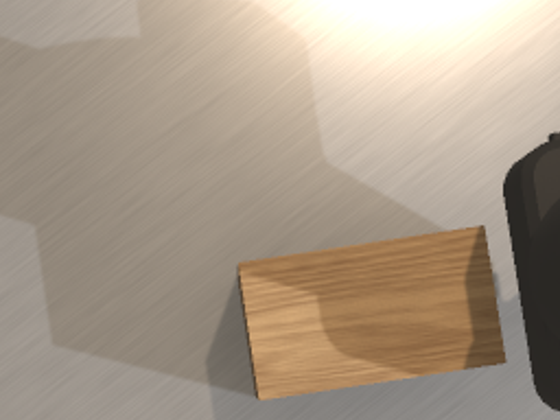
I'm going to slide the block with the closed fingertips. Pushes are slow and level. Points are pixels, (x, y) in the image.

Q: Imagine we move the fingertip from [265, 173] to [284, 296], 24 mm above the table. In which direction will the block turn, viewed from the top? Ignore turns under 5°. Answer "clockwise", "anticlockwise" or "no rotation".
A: anticlockwise
